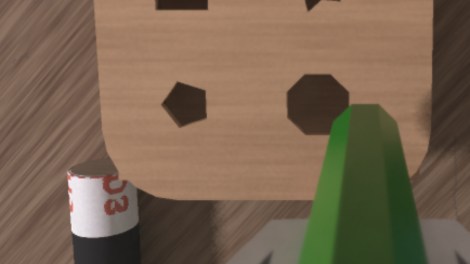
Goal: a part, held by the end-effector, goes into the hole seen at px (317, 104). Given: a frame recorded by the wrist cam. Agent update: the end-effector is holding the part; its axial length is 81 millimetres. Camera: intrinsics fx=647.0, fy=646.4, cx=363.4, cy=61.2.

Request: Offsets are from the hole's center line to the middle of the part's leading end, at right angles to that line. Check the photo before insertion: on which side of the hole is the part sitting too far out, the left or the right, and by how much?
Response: The right, 9 mm
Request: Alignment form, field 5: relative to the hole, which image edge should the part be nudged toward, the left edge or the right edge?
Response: Left edge
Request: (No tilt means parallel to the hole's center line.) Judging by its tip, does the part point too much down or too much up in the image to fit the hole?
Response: down
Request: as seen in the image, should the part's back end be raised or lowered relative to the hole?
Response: it should be lowered.
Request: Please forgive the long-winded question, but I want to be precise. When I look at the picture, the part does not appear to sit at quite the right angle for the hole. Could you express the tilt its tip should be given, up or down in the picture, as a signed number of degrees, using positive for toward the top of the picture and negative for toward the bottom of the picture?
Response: +2°
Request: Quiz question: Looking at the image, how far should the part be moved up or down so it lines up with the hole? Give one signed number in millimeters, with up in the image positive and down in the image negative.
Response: +3 mm
